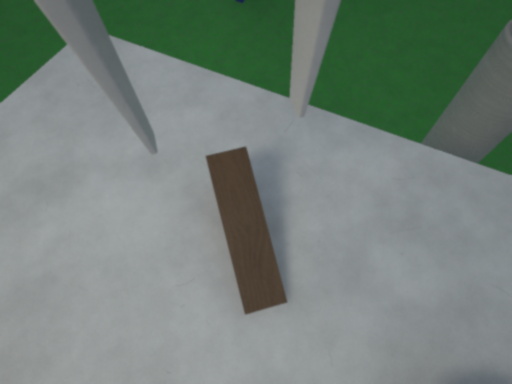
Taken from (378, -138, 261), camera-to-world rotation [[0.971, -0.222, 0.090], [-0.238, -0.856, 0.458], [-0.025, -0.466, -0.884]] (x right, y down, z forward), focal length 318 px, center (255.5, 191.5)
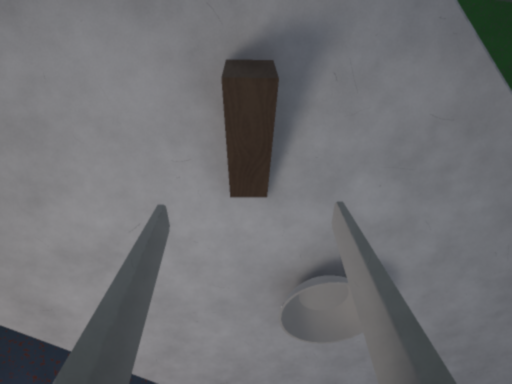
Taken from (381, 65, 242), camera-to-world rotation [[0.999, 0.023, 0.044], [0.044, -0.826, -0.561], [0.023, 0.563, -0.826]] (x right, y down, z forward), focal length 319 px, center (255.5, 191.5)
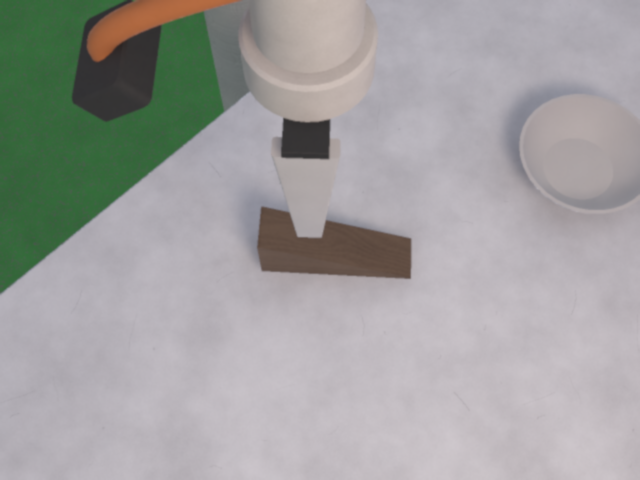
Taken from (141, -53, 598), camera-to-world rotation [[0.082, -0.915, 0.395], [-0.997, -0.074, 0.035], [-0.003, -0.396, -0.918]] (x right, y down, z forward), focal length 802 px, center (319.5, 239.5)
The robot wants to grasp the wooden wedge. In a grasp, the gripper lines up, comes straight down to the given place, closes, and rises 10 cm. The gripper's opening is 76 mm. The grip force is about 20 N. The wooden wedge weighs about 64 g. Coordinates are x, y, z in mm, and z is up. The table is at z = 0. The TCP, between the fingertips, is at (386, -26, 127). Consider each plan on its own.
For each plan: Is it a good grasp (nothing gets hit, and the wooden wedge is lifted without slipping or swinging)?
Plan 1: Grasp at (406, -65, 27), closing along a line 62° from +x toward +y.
No.
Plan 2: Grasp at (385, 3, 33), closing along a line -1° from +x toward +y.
Yes.
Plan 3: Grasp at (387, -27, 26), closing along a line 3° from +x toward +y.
Yes.
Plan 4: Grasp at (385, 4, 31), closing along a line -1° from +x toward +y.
Yes.
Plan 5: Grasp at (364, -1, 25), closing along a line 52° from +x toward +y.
No.
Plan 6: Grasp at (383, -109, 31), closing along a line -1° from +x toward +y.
No.
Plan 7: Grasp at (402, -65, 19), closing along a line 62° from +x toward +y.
No.
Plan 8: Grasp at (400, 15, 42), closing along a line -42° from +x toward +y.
No.
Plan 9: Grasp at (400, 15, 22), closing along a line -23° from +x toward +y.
No.
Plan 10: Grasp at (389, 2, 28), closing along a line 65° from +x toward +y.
No.
